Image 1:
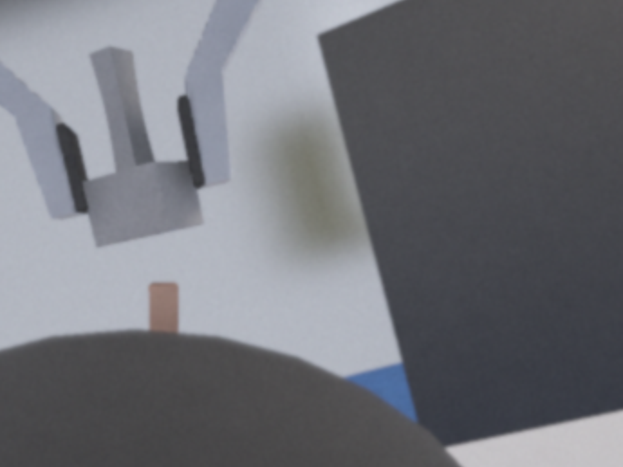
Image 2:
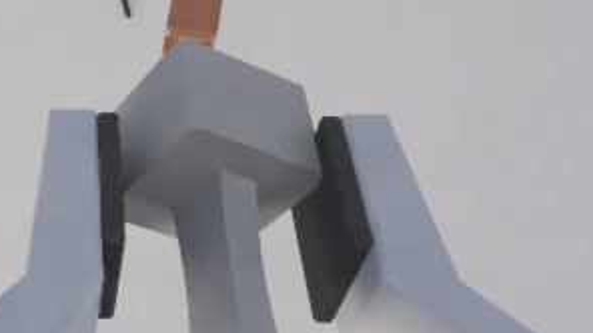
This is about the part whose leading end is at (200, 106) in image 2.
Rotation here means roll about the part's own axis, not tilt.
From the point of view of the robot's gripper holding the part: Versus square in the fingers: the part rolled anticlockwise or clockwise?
clockwise

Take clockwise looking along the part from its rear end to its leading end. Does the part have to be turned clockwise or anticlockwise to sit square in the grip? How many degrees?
anticlockwise, 27.1 degrees
